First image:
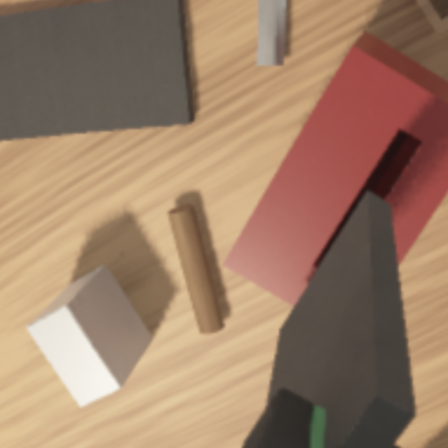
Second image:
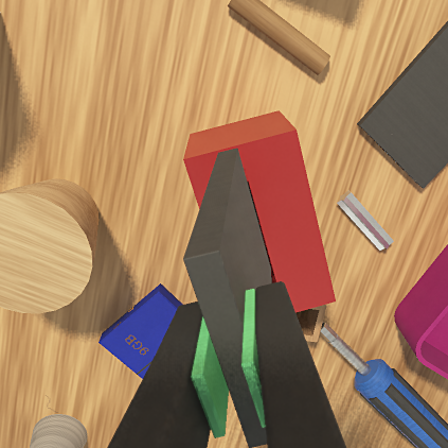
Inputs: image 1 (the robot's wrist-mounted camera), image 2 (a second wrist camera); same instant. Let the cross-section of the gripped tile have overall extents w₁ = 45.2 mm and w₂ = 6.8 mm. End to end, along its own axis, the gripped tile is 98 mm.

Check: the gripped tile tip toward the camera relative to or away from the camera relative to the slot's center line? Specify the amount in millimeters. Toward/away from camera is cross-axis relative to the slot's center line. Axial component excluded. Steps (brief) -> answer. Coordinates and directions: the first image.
The first image: tip at (333, 268), slot at (366, 205)
The second image: tip at (245, 213), slot at (255, 240)
Let g be the gap along the axis, d the offset away from the first image's camera, and s the offset to the right in the first image
s ≈ -4.9 mm
In the first image it looks 17.5 mm out along the axis: 0.28 g + 0.96 d + 0.04 s = 17.5
In the second image it looks -10.1 mm out along the axis: 0.32 g - 0.87 d + 0.38 s = -10.1
Solving: g = 13.6 mm, d = 14.5 mm
=> away, 14.5 mm
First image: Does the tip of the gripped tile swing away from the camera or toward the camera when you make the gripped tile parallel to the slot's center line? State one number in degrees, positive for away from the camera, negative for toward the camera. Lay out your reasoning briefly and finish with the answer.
If it were straight, the gripped tile would be seen about 21° from end-on
It's seen about 23° from end-on
Its back end leans 23 - 21 = 2° away from the camera, so its tip points toward the camera
=> 2
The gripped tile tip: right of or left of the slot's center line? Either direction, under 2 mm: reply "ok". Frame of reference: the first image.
left
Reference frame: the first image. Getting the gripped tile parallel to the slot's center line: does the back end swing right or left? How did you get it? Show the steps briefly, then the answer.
Tip at (333, 268)
50 mm back along its center line: (327, 361)
If it were straight, that would be at (312, 352)
The difference has a component of 16.7 px right
At about 4.9 px/mm, that's 16.7 / 4.9 = 3.4 mm
Its back end leans asin(3.4 / 50) = 4° that way, so its tip points left
=> left
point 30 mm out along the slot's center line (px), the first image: (359, 240)
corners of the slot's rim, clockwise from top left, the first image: (399, 128), (422, 142), (334, 278), (312, 265)
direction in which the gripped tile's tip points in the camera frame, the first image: [0.00, -0.39, 0.92]
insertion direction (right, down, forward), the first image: [0.06, -0.35, 0.93]
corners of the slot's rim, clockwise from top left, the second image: (229, 186), (248, 181), (278, 289), (261, 294)
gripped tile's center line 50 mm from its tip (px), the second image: (242, 266)
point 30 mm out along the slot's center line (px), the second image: (260, 268)
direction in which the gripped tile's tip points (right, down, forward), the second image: [-0.08, -0.43, 0.90]
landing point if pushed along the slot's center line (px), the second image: (244, 203)
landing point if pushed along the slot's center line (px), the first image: (337, 251)
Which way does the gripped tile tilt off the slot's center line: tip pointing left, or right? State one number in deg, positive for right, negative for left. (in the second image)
4
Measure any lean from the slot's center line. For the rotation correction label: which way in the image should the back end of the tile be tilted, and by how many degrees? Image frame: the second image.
Right, 4°
